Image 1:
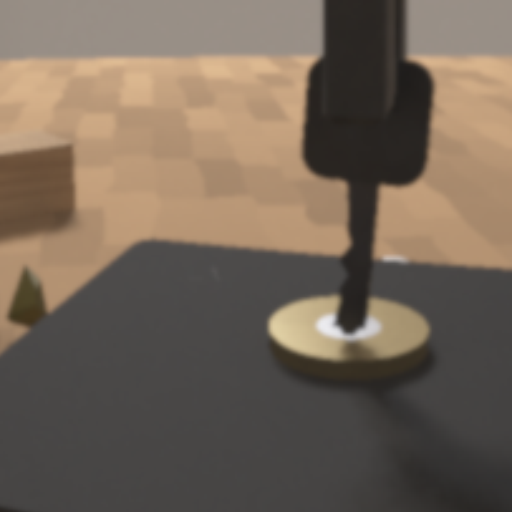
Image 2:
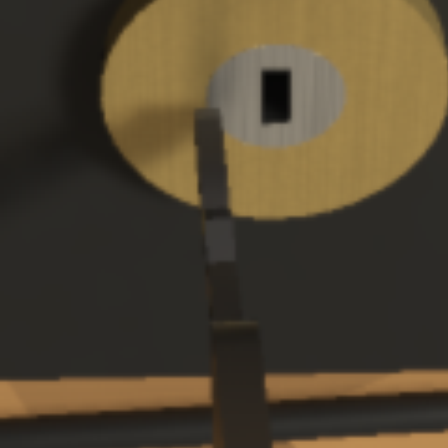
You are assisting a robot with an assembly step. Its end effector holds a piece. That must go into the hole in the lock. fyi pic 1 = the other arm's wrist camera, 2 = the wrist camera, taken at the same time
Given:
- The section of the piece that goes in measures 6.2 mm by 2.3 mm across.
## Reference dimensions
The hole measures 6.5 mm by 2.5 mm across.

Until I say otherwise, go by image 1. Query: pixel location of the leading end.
(349, 333)
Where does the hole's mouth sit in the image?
(348, 325)
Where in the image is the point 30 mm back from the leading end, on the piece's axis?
(363, 174)
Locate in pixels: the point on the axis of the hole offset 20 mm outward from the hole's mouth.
(351, 226)
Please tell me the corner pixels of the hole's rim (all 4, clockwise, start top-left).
(333, 321), (366, 324), (364, 330), (331, 326)
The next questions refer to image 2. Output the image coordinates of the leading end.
(206, 116)
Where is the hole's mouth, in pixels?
(276, 96)
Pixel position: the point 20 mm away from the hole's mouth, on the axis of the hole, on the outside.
(285, 268)
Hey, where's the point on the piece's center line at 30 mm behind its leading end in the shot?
(234, 401)
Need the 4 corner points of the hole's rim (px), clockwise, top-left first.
(261, 69), (291, 68), (290, 123), (261, 123)
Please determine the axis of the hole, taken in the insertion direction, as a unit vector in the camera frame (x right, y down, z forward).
[-0.03, -0.61, 0.79]
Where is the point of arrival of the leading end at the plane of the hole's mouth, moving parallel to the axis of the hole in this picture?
(206, 106)
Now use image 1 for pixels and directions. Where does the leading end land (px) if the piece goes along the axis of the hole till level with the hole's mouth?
(348, 339)
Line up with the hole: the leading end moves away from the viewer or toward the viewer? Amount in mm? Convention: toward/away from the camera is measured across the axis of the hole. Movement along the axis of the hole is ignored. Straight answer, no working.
away, 6 mm
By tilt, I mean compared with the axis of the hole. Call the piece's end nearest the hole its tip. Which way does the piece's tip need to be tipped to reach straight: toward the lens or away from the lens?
Away from the lens, by 3°.
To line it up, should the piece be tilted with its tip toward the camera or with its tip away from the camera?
Tilt it 3° with its tip away from the camera.
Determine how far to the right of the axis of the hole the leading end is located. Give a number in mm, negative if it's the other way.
0
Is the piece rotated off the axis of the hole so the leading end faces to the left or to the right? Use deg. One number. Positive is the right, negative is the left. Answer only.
-3
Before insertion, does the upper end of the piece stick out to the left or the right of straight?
right
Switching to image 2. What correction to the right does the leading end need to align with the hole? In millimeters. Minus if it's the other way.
6
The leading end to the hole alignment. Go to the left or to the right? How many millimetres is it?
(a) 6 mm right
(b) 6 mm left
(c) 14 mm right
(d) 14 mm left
a
